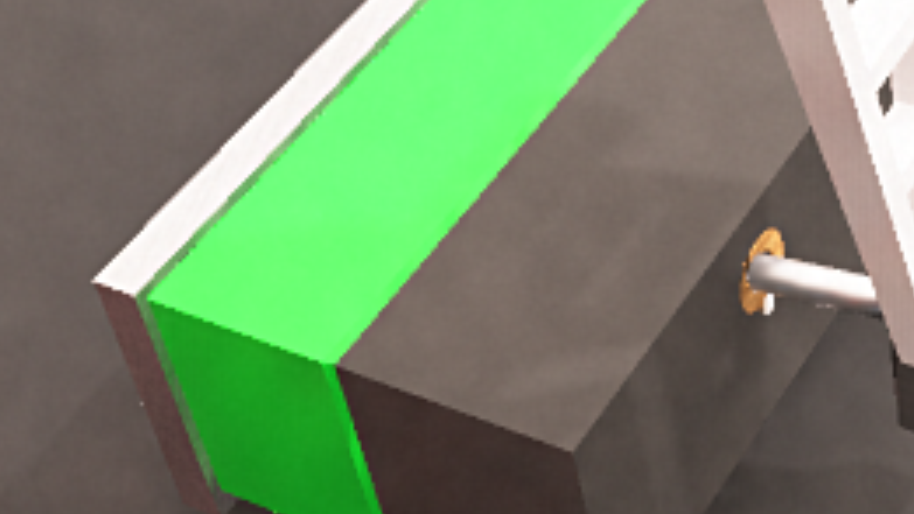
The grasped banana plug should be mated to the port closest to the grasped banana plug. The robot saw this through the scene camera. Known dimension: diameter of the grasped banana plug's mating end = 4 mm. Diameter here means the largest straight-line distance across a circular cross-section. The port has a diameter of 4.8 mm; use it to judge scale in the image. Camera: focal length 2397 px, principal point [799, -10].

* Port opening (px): [761, 270]
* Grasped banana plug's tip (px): [753, 270]
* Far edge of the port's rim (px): [769, 273]
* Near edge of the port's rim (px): [752, 268]
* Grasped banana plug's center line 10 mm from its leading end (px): [835, 288]
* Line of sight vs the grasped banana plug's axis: 60.1 degrees
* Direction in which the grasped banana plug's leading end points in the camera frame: [-0.86, -0.13, 0.50]
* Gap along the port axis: 0.3 mm
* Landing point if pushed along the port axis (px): [750, 269]
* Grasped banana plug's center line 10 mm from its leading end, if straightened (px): [837, 297]
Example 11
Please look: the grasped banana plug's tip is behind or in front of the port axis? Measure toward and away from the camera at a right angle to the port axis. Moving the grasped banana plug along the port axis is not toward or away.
In front
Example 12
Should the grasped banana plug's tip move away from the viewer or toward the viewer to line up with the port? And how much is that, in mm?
2.8 mm away
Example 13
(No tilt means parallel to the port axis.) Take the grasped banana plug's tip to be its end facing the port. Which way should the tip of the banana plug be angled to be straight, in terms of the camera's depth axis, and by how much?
Toward the camera, 6.3°
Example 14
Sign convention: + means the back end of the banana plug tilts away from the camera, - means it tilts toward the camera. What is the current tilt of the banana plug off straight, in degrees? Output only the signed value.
-6.3
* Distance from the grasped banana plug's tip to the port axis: 2.9 mm
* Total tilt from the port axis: 7.6 degrees
